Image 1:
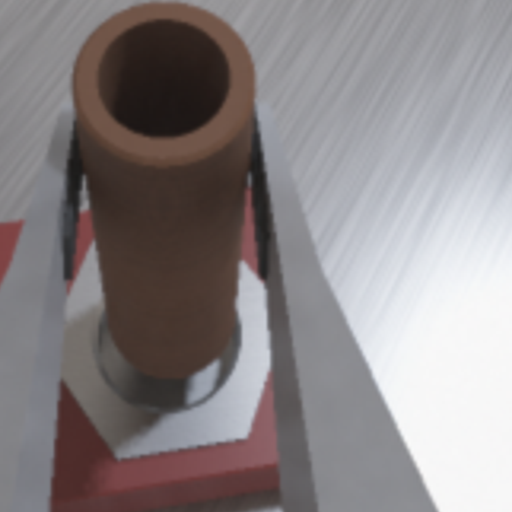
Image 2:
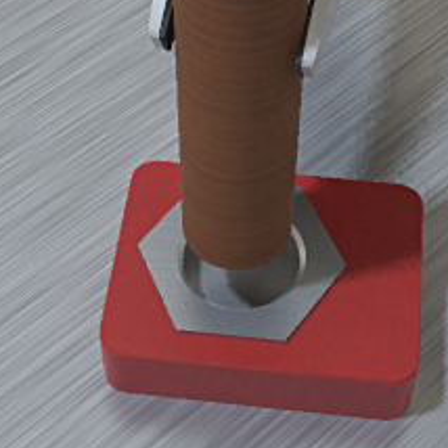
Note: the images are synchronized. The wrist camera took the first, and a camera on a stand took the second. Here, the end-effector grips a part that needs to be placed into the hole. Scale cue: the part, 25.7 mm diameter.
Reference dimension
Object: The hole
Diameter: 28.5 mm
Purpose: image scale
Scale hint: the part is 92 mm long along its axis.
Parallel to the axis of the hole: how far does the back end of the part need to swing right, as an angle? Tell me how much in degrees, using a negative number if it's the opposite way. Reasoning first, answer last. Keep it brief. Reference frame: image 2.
Bottom at x=237, y=223
50 mm back along its center line: x=239, y=84
If it were straight, that would be at x=239, y=84
The difference has a component of 0.0 px left
At about 4.89 px/mm, that's 0.0 / 4.89 = 0.0 mm
Its back end leans asin(0.0 / 50) = 0° that way
Answer: 0
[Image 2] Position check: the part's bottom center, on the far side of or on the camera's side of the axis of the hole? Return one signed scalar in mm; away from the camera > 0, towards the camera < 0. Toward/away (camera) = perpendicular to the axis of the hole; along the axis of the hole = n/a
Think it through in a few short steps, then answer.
Image 2: bottom at x=237, y=223, hole at x=241, y=255
Image 1: bottom at x=171, y=310, hole at x=166, y=332
Let g be the gap along the axis, d the offset away from image 2's camera, and s the offset to the right in image 2
s ≈ -1.1 mm
In image 2 it looks 7.3 mm out along the axis: 0.55 g + 0.84 d = 7.3
In image 1 it looks 4.0 mm out along the axis: 0.31 g - 0.93 d - 0.19 s = 4.0
Solving: g = 12.9 mm, d = 0.2 mm
Answer: 0.2
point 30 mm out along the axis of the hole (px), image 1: x=163, y=277
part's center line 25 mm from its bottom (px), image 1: x=169, y=261
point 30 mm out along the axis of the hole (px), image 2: x=243, y=181
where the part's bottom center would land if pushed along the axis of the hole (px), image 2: x=236, y=254
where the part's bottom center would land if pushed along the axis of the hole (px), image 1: x=172, y=332
